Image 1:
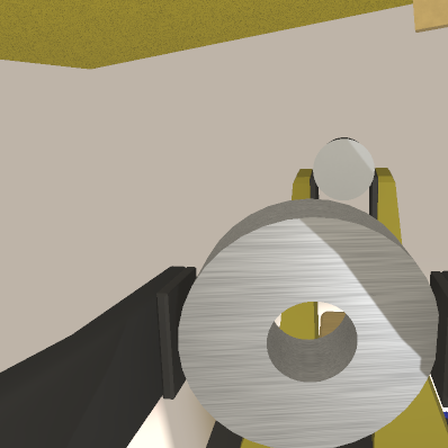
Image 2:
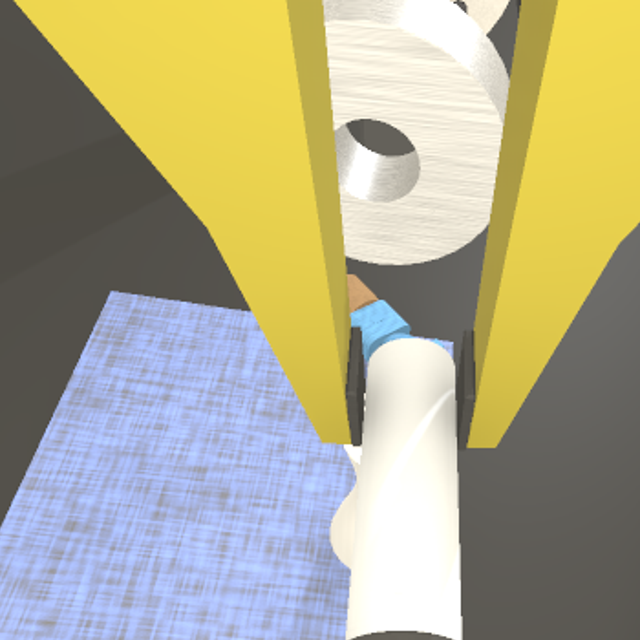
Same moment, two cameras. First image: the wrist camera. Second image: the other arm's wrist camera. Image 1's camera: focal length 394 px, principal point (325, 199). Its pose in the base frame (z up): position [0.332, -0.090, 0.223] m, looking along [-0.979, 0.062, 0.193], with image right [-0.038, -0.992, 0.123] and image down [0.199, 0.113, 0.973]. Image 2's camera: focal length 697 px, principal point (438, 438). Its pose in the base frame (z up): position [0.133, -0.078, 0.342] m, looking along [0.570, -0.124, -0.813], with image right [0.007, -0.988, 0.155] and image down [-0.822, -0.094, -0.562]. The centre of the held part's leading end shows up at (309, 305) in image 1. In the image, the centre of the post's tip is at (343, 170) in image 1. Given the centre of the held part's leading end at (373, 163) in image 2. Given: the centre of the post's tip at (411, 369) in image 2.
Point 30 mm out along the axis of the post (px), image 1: (343, 178)
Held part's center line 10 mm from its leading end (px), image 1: (311, 329)
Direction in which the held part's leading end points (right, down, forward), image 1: [-0.08, -0.23, 0.97]
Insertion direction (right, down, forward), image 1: [0.05, -0.13, 0.99]
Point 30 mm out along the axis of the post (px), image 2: (414, 273)
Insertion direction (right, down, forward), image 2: [0.00, 0.78, -0.62]
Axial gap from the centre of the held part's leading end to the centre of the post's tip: 2.43 cm
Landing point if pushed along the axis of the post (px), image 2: (365, 242)
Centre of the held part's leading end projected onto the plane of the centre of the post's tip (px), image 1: (316, 272)

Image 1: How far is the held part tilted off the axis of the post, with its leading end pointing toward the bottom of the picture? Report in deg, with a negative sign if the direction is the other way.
-6

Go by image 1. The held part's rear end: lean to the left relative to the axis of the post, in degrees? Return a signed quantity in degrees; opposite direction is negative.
-7

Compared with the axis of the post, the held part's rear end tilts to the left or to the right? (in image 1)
Right

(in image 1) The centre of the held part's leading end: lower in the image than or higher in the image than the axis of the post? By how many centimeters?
2.97 cm lower

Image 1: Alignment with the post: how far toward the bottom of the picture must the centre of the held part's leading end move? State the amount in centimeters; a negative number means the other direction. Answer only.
-2.97
